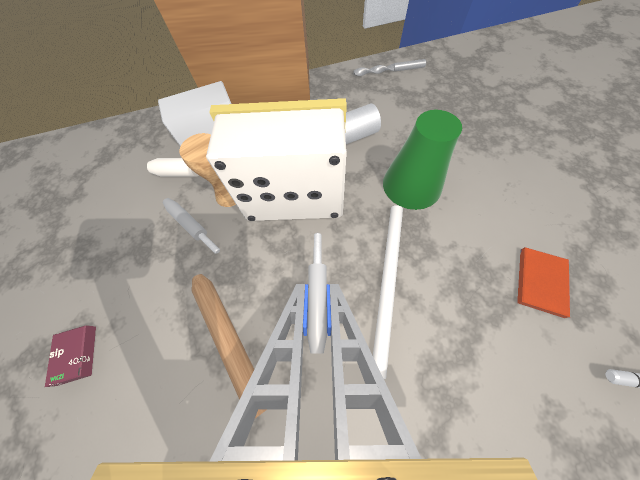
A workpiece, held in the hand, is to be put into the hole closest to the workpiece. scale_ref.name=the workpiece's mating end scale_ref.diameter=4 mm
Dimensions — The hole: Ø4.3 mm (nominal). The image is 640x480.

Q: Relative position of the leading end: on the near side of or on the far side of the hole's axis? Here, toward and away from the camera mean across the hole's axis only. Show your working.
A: Leading end at (317, 233), hole at (314, 195)
Gap along the axis ≈ 22.5 mm
Pushed straight in, it lands at (317, 198)
Its miss has a component of 3.0 px to the far side
Scale that way ≈ 1.03 px/mm
Offset = 3.0 / 1.03 = 2.9 mm
Answer: far side

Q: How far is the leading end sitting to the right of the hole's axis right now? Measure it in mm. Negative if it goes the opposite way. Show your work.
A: Leading end at (317, 233), hole at (314, 195)
Gap along the axis ≈ 22.5 mm
Pushed straight in, it lands at (317, 198)
Its miss has a component of 2.7 px right
Scale that way ≈ 1.79 px/mm
Offset = 2.7 / 1.79 = 1.5 mm
Answer: +1.5

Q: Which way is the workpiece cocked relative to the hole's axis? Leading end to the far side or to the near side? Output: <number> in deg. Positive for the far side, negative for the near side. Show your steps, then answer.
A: If it were straight, the workpiece would be seen about 64° from end-on
It's seen about 64° from end-on
Its back end leans 64 - 64 = 0°
Answer: 0

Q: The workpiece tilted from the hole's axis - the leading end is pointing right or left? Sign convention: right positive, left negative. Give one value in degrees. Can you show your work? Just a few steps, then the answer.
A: Leading end at (317, 233)
50 mm back along its center line: (317, 334)
If it were straight, that would be at (318, 334)
The difference has a component of 1.6 px left
At about 2.25 px/mm, that's 1.6 / 2.25 = 0.7 mm
Its back end leans asin(0.7 / 50) = 1° that way, so its leading end points right
Answer: +1
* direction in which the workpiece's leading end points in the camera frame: [0.00, -0.91, 0.42]
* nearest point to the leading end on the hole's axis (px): (314, 231)
